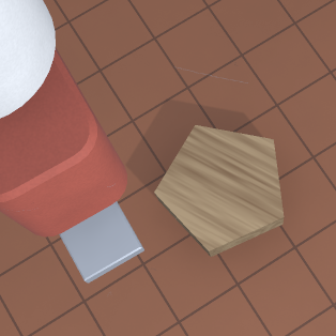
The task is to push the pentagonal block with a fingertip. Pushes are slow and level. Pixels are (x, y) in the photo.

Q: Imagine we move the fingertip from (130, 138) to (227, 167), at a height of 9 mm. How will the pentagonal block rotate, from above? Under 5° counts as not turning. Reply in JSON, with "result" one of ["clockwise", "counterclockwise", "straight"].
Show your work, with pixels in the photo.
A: In the photo, it goes mostly right.
The center of mass is at (223, 188).
The push's line passes above the center of mass.
Pushing right, above the center of mass, turns it clockwise.
Answer: {"result": "clockwise"}
